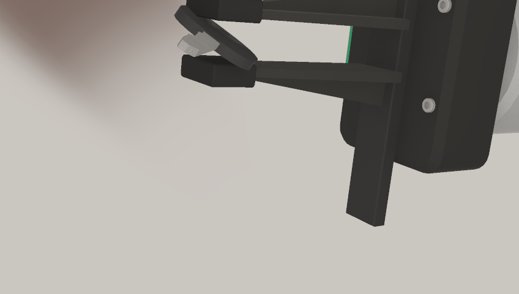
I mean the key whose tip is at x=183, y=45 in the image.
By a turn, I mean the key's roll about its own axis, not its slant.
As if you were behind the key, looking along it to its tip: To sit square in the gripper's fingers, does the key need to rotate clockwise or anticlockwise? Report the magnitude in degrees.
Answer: Clockwise, 30.6°
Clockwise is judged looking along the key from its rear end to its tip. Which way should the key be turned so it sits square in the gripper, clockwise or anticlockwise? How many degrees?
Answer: Clockwise, 30.6°
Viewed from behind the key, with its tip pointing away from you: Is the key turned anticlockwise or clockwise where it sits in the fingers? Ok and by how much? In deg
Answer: Anticlockwise, 30.6°
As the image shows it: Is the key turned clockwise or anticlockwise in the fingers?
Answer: Clockwise
